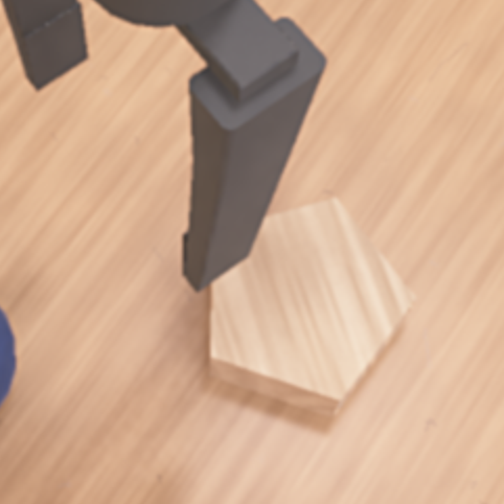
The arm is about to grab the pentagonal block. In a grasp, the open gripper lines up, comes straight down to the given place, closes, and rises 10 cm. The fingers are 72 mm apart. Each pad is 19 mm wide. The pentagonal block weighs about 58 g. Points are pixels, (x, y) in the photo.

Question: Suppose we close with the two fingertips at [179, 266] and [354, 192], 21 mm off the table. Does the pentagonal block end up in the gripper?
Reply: Yes.
